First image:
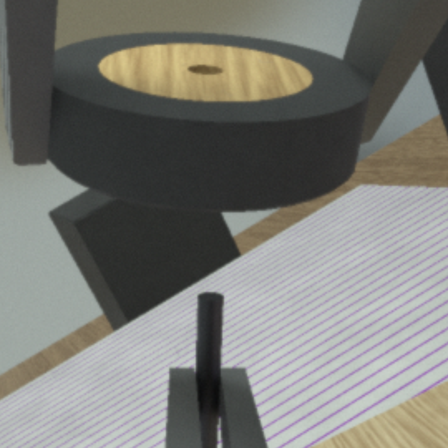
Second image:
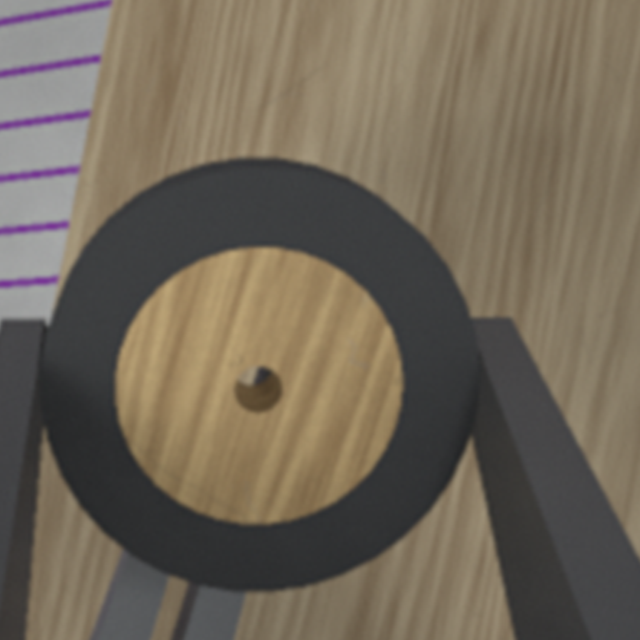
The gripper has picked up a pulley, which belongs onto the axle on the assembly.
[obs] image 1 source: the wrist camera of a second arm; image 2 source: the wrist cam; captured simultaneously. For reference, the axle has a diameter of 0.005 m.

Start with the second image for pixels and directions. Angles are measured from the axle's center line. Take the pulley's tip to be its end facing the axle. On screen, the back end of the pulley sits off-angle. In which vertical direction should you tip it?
Up
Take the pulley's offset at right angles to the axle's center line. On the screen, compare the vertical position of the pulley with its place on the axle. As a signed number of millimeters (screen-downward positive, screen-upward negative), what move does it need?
-11.0 mm
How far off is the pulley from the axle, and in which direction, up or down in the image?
11.0 mm down
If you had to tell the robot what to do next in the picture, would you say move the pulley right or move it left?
I'd say move it right.
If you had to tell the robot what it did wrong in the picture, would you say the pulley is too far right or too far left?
I'd say it's too far left.
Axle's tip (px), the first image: (210, 296)
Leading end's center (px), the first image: (199, 151)
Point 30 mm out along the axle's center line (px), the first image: (216, 126)
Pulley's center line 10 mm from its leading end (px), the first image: (204, 84)
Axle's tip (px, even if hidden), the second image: (288, 264)
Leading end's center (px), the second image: (251, 362)
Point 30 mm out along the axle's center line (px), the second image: (311, 268)
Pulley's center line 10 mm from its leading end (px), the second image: (257, 384)
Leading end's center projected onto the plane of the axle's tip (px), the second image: (239, 345)
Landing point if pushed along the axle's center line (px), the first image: (195, 321)
